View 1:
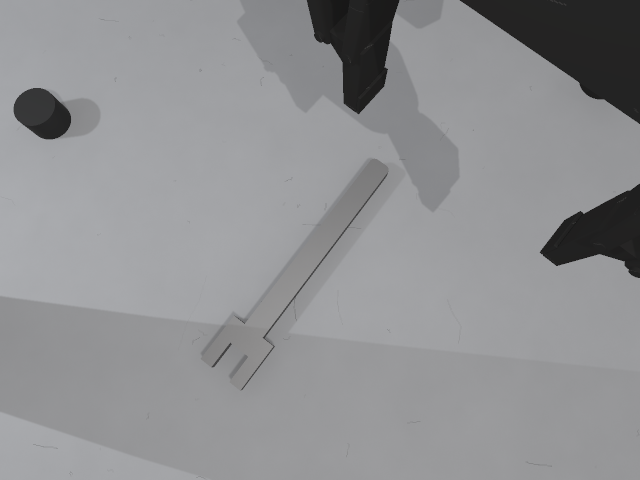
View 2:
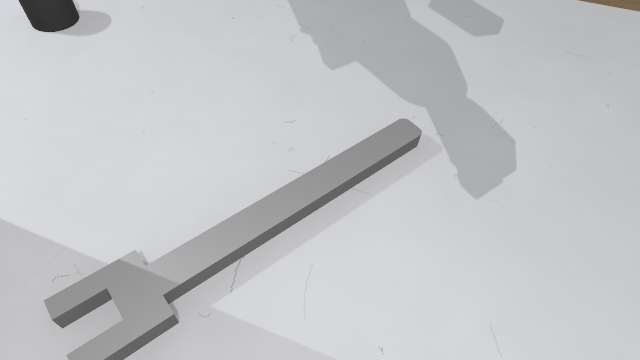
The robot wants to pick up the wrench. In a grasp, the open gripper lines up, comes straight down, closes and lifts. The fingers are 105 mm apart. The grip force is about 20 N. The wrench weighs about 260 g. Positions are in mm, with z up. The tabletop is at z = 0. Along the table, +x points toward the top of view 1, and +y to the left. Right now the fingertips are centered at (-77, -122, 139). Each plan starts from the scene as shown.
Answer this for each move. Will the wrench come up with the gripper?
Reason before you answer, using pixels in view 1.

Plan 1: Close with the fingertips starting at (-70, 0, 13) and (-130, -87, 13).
Open fingertips: (244, 223) and (365, 306)
Their height above the table: 13 mm
Way in: clear.
Between the pads: nothing. They close 4 mm short of it.
Answer: No.

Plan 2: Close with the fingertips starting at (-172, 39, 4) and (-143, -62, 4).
Open fingertips: (185, 367) and (330, 325)
Their height above the table: 4 mm
Way in: clear.
The fingers overlap it by 5 mm from their tips.
Width at the pads: 50 mm
Once gripped, the pads press on it head-on.
Weight: about 260 g
Center of mass: (297, 274), 65 mm horizontally from the middle of where it's gripped
The pads can hold that.
Answer: Yes.

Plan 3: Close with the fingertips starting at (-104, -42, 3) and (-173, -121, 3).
Open fingertips: (302, 271) and (415, 369)
Their height above the table: 3 mm
Way in: a finger hits the wrench at (310, 259).
Answer: No.

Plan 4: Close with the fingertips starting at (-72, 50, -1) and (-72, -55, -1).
Open fingertips: (180, 230) and (320, 229)
Their height above the table: -1 mm
Way in: a finger hits the wrench at (320, 225).
Answer: No.

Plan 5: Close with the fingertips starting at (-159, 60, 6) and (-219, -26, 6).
Open fingertips: (154, 348) and (276, 440)
Their height above the table: 6 mm
Way in: clear.
Between the pads: nothing. They close 2 mm to the side of it.
Answer: No.
